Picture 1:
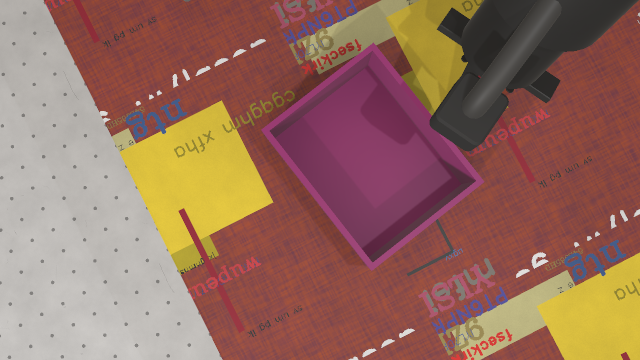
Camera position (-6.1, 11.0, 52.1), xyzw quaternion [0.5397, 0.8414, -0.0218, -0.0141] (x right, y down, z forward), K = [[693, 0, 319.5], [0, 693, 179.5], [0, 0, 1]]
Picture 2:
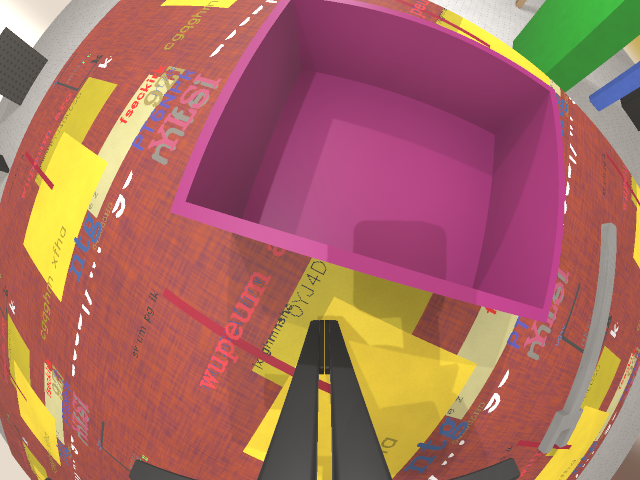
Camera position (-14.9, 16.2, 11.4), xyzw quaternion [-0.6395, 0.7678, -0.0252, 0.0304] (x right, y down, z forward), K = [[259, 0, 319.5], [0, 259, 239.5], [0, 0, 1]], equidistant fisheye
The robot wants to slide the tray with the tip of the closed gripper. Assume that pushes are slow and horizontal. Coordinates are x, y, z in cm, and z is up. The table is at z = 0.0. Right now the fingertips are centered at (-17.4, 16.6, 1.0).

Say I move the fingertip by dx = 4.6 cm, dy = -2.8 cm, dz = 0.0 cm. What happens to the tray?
It slides along with almost no turn.

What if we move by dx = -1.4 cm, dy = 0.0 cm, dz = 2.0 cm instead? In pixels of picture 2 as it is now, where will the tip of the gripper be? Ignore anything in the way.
(331, 374)

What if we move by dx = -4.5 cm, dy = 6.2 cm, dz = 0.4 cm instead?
(213, 425)
